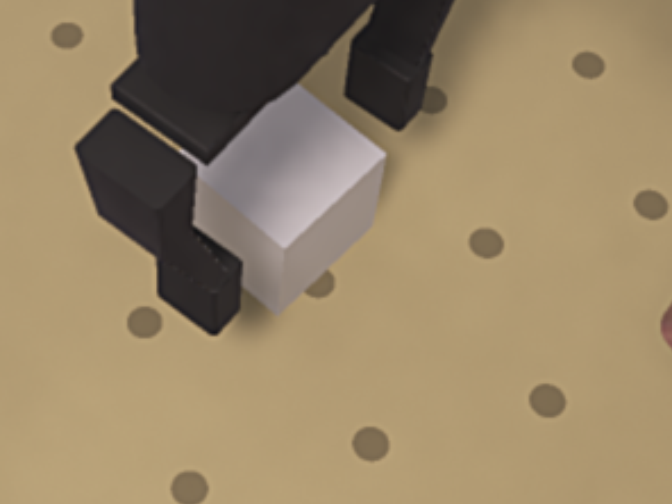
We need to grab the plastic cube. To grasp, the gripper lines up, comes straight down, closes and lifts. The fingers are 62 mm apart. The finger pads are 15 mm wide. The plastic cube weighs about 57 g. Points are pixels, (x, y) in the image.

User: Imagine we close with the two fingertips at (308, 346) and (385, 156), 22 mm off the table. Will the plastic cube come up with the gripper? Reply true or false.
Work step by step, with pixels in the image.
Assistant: Way in: clear.
The fingers overlap it by 17 mm from their tips.
They meet a corner or a slope.
That's too steep for friction to hold.
Answer: false
